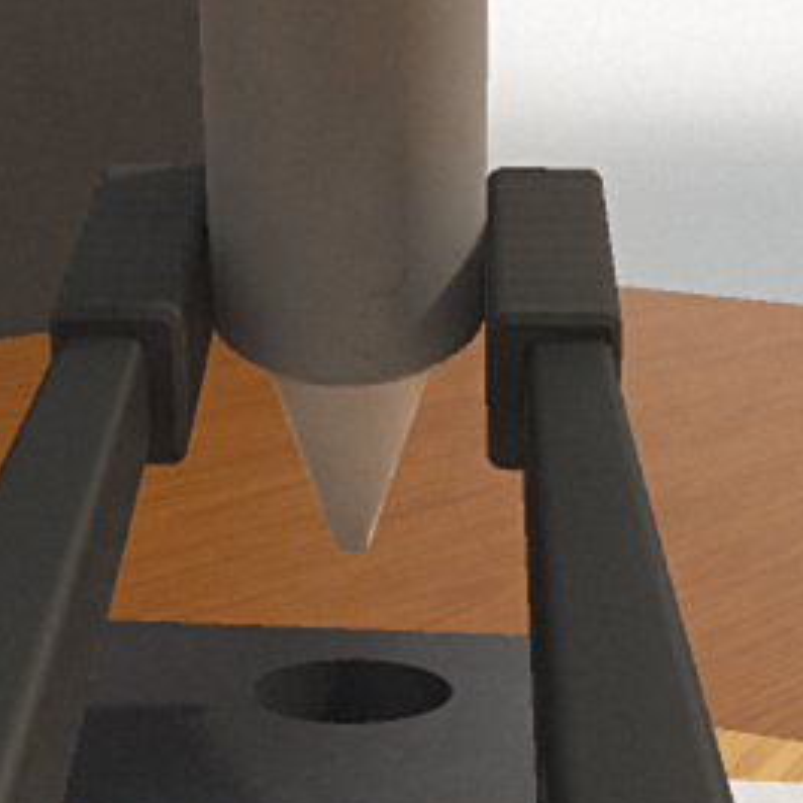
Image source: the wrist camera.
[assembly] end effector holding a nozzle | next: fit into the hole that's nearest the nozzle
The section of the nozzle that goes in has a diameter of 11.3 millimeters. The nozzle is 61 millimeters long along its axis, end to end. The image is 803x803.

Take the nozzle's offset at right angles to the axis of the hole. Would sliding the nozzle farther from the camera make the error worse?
No

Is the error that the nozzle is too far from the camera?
No

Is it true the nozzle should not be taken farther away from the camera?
No

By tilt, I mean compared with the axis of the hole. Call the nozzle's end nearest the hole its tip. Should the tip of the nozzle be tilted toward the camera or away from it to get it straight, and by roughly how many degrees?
Toward the camera, 20°

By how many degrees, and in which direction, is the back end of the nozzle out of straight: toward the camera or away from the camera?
20°, toward the camera

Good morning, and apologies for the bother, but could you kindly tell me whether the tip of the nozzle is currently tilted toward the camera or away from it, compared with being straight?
Away
